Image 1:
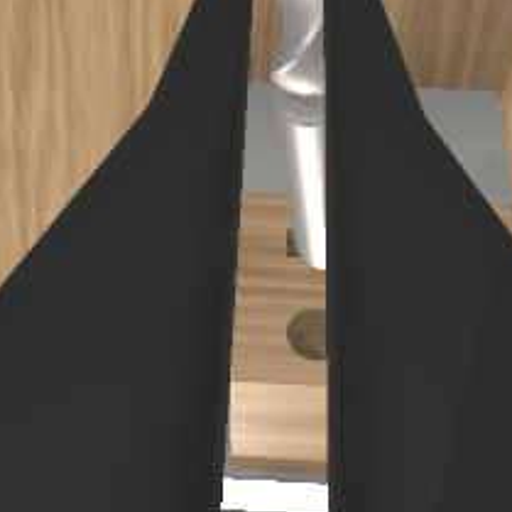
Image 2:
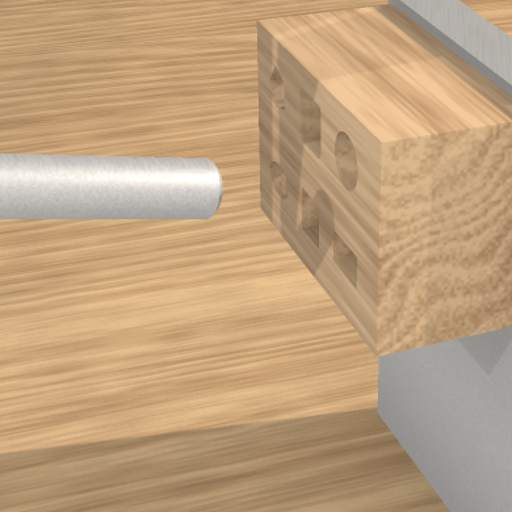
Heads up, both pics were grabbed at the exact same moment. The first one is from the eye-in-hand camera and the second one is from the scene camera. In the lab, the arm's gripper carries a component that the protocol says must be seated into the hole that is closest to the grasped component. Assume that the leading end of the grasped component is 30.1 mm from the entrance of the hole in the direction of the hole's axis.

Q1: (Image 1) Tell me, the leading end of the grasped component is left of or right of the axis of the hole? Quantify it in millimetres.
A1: 0.9 mm right

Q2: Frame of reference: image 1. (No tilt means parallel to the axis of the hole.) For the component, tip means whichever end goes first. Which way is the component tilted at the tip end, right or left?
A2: Right

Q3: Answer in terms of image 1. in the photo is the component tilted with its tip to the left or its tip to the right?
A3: right

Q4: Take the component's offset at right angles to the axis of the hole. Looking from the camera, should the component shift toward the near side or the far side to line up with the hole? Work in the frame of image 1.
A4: Near side

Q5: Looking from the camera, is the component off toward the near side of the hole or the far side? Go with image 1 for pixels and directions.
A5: Far side

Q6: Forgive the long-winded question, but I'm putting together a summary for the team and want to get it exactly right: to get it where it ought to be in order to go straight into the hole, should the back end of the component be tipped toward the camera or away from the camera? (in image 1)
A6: Away
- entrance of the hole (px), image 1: [316, 334]
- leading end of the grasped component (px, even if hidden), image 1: [326, 242]
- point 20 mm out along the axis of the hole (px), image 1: [319, 279]
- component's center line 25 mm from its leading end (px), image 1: [319, 185]
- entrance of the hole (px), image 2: [346, 161]
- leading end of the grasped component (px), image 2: [212, 188]
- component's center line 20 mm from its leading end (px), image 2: [122, 187]
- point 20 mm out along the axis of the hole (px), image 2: [259, 175]
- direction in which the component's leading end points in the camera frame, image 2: [0.83, -0.01, 0.55]
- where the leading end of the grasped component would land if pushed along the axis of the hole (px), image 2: [344, 167]
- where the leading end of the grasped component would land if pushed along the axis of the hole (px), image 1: [320, 326]
